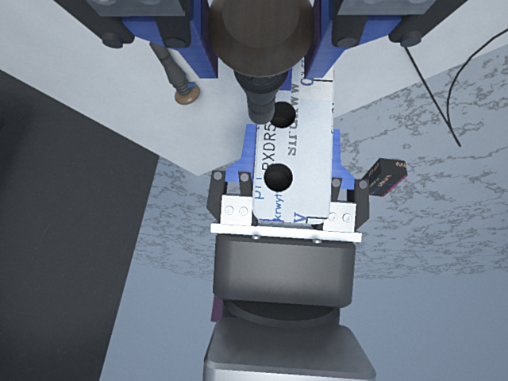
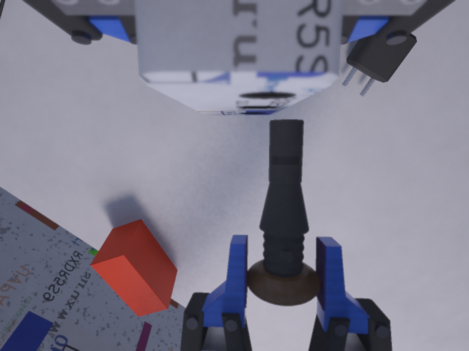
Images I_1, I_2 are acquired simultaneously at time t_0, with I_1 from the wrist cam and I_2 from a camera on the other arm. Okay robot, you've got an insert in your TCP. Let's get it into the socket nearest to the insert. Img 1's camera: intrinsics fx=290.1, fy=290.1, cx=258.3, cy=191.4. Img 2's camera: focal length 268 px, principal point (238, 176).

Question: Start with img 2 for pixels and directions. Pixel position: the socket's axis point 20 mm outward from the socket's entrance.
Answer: (257, 159)
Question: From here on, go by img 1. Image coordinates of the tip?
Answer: (261, 112)
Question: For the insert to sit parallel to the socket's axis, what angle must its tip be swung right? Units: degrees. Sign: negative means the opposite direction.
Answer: 0
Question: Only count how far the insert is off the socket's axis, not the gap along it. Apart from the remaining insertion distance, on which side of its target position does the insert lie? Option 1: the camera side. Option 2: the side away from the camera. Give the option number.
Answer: 1
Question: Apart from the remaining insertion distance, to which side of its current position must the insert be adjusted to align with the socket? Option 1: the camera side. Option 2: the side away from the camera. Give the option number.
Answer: 2
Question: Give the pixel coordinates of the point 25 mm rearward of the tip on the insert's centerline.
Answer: (261, 90)
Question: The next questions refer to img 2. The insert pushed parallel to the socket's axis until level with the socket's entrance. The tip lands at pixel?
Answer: (286, 106)
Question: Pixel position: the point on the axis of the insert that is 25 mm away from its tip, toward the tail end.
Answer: (284, 184)
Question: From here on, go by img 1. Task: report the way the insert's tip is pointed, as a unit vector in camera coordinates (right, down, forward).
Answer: [0.01, 0.11, 0.99]
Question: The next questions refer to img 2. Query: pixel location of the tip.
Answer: (286, 120)
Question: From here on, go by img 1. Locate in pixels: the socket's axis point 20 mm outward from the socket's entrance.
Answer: (284, 97)
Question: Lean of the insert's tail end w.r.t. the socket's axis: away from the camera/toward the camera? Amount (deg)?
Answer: 1° toward
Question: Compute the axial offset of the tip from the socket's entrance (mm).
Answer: 4.9
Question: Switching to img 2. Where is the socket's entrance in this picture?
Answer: (258, 107)
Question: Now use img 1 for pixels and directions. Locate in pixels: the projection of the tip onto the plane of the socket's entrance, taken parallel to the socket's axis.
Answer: (261, 116)
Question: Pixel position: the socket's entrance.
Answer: (281, 114)
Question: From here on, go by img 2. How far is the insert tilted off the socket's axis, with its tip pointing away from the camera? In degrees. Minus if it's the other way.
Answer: 1
